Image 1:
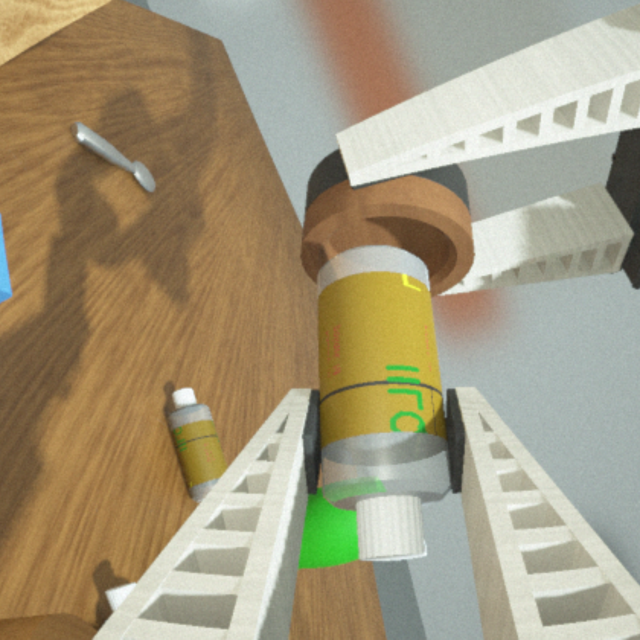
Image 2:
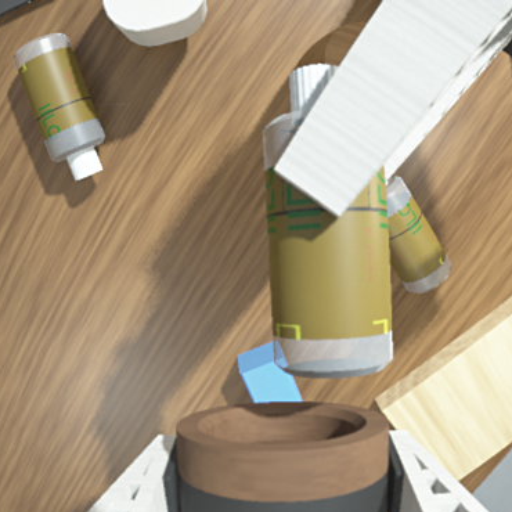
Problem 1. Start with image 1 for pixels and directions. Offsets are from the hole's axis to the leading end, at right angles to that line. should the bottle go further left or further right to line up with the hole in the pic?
further right
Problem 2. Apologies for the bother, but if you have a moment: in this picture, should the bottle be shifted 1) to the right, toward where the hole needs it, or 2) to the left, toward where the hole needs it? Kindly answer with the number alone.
1
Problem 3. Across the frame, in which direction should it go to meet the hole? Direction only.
right
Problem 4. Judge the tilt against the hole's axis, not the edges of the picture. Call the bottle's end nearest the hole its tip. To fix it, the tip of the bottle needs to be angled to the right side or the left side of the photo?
It needs to be angled to the right side.
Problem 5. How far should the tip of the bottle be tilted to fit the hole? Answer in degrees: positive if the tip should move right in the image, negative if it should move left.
+4°
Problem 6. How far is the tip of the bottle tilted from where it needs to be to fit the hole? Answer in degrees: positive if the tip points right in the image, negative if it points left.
-4°
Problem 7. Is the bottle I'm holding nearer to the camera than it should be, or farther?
It's nearer than it should be.
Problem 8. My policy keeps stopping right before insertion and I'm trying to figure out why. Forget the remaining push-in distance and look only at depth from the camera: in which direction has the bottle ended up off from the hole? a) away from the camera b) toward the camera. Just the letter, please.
b
